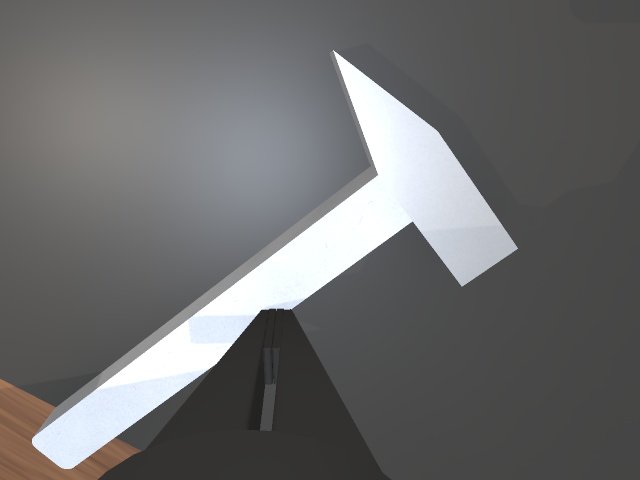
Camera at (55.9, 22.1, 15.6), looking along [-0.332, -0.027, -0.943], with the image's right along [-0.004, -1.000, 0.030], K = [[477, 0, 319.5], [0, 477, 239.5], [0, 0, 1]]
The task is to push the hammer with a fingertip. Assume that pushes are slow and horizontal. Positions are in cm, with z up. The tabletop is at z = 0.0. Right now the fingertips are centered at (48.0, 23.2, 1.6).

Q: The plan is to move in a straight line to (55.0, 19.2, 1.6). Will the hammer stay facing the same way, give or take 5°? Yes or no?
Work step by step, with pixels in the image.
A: The push goes from (277, 324) to (406, 103).
In the image, it goes mostly up.
The center of mass is at (397, 199). Projected to the push's height, it's at (401, 204).
The push's line passes left of the center of mass.
Pushing up, left of the center of mass, turns it clockwise.
Answer: No
